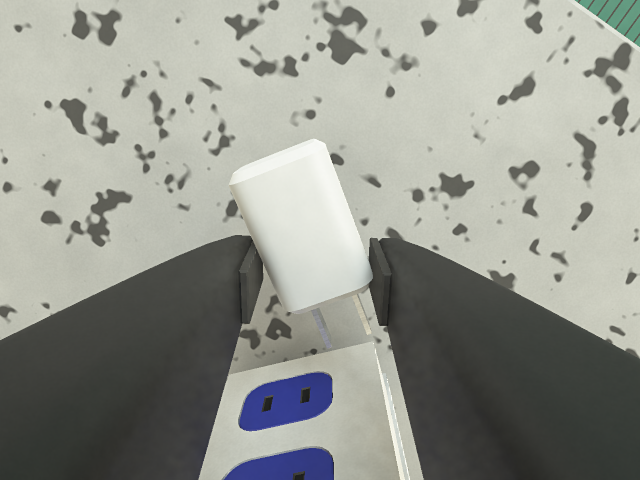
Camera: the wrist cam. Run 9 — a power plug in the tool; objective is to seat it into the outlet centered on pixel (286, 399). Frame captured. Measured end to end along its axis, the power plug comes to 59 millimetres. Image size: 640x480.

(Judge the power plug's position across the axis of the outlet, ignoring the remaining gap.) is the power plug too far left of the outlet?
no
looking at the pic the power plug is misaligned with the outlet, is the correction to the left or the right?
to the left
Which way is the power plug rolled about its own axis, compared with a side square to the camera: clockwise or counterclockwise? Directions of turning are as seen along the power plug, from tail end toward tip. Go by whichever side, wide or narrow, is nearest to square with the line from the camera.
clockwise
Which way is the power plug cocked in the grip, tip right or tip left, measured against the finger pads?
right
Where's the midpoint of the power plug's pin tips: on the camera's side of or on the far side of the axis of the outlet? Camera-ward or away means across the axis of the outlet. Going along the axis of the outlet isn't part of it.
camera's side
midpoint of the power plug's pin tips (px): (349, 336)
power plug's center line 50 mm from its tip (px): (287, 184)
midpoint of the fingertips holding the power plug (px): (315, 258)
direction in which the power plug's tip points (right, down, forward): [0.36, 0.90, 0.26]
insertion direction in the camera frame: [0.26, 0.93, 0.26]
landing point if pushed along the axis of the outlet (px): (362, 383)
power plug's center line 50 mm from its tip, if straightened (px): (304, 178)
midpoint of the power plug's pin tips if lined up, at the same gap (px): (271, 353)
